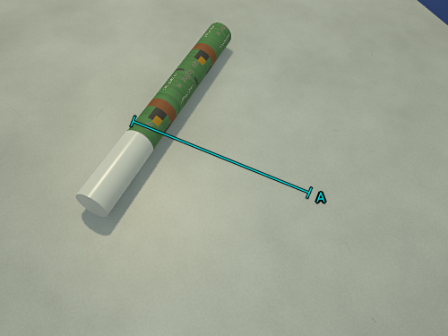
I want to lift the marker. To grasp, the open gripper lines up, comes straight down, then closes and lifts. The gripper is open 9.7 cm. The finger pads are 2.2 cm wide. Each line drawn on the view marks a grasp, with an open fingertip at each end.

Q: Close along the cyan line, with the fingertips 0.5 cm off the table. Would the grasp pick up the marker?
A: Yes.
